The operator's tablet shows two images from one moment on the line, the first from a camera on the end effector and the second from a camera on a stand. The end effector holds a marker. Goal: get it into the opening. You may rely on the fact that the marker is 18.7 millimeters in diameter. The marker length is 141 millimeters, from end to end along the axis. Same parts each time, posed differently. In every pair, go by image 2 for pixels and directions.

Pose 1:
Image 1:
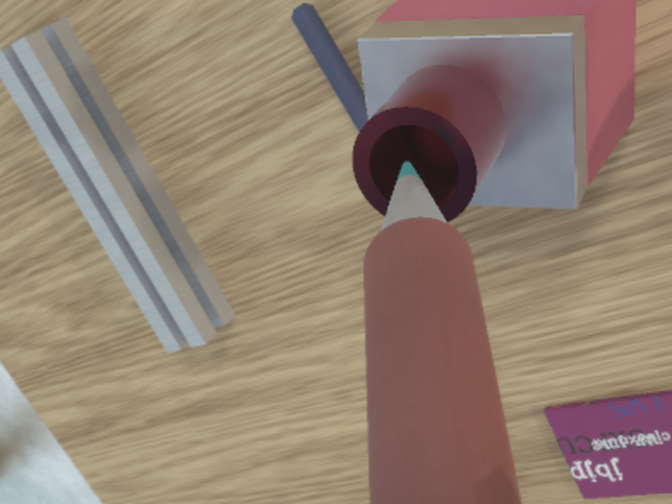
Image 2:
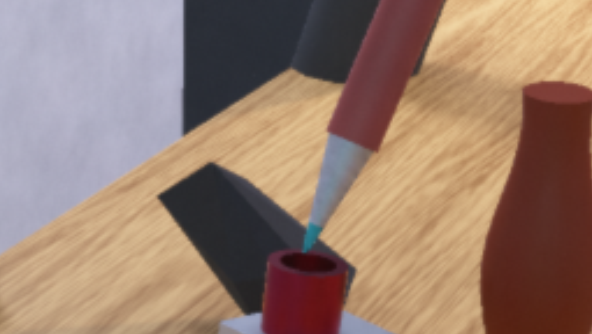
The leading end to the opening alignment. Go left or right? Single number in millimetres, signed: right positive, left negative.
1.6

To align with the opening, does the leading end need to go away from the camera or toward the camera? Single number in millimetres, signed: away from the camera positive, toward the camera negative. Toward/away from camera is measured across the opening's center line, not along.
-1.4
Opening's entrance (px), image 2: (308, 262)
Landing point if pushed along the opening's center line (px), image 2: (303, 260)
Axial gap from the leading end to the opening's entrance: 3.0 mm

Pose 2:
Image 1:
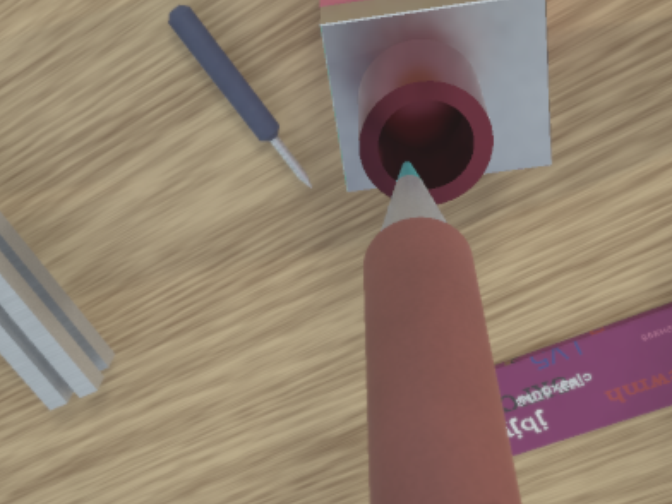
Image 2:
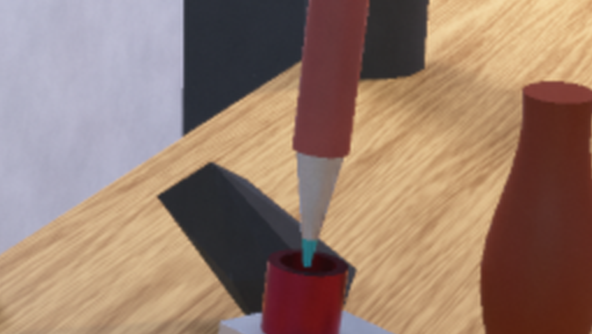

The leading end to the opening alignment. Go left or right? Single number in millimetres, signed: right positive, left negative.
0.4

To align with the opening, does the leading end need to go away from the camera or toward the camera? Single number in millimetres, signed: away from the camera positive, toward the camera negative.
5.5
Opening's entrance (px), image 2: (308, 262)
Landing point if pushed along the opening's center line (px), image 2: (306, 267)
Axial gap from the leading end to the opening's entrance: 0.6 mm

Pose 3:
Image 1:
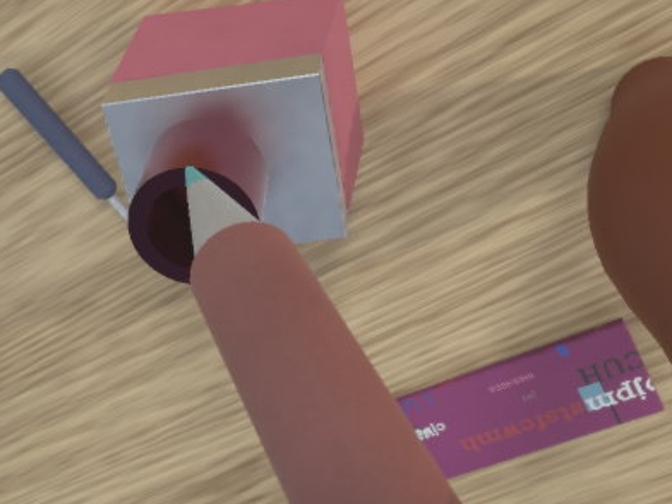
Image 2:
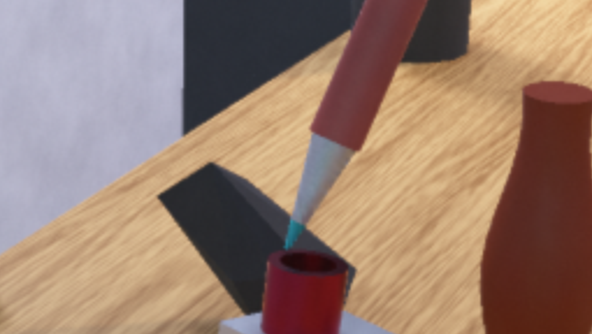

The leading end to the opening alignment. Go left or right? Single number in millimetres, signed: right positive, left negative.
7.6

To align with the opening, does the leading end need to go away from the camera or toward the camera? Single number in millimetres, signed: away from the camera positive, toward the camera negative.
-10.5
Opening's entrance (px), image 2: (308, 262)
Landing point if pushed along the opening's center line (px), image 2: (286, 250)
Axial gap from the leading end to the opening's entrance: 0.5 mm

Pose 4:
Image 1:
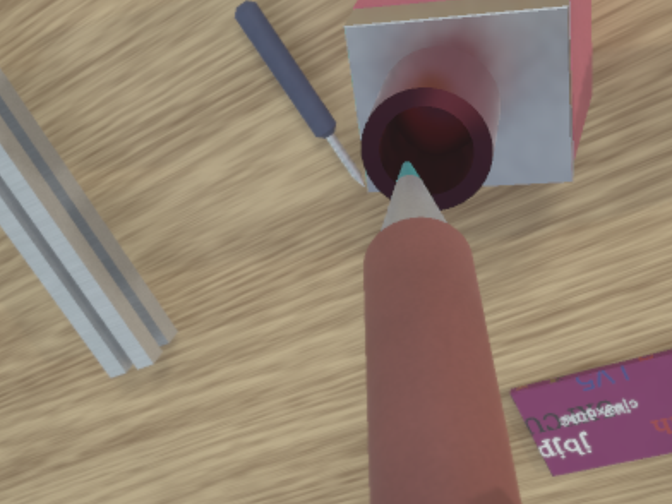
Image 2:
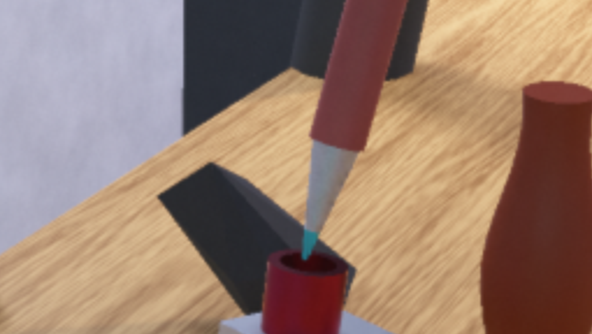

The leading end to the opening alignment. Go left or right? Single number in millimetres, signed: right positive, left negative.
1.4

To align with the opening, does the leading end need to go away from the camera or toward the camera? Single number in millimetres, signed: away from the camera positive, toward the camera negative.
3.9
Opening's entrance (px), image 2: (308, 262)
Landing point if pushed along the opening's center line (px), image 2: (303, 265)
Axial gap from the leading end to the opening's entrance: 2.5 mm

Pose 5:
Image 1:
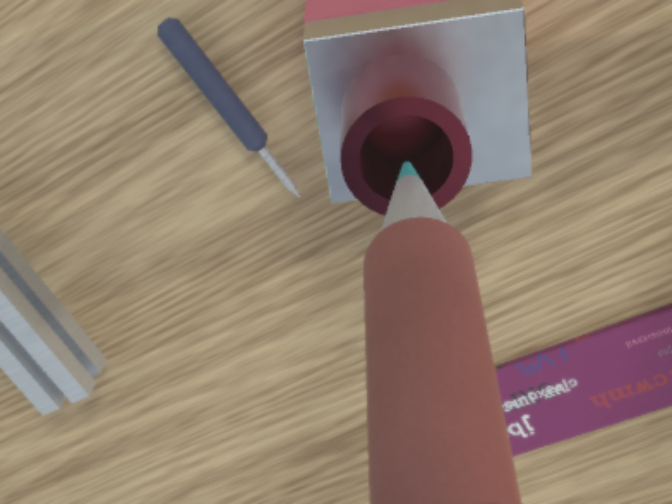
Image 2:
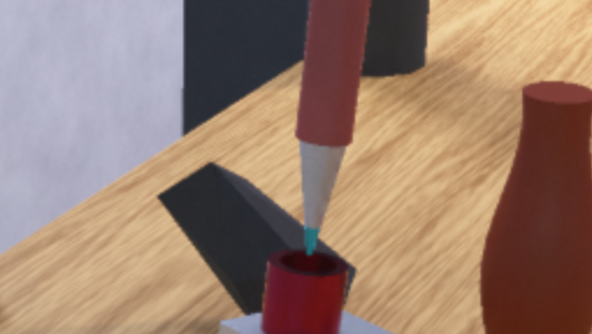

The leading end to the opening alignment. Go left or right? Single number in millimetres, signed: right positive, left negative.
0.0

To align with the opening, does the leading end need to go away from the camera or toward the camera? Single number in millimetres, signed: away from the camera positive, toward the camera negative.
0.0
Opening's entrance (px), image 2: (308, 262)
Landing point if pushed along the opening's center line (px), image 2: (308, 262)
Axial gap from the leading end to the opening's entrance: 3.0 mm

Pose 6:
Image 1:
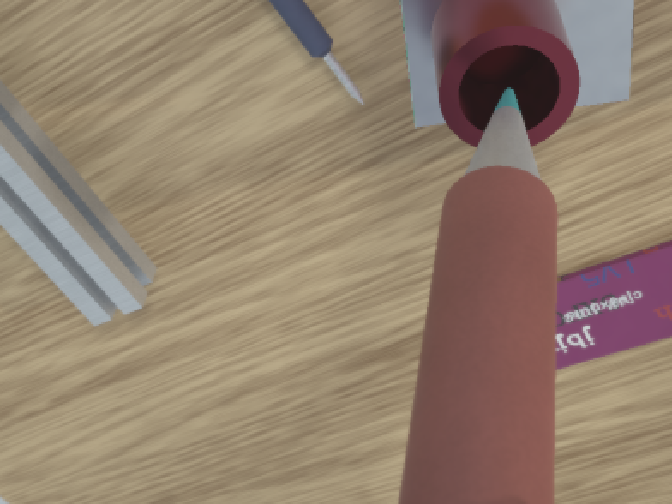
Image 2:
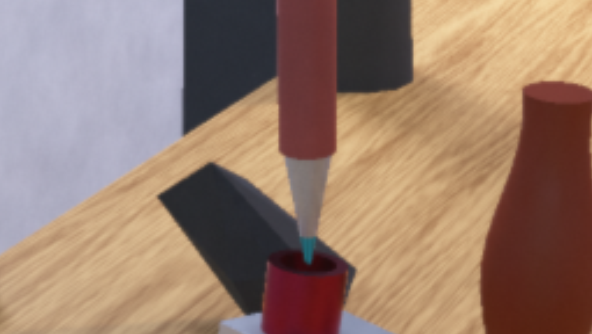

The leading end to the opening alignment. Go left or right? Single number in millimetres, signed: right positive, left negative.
0.0

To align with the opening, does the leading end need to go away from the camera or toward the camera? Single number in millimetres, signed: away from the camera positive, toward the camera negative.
0.1
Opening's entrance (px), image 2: (308, 262)
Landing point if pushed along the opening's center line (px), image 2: (308, 262)
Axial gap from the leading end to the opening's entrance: 0.3 mm
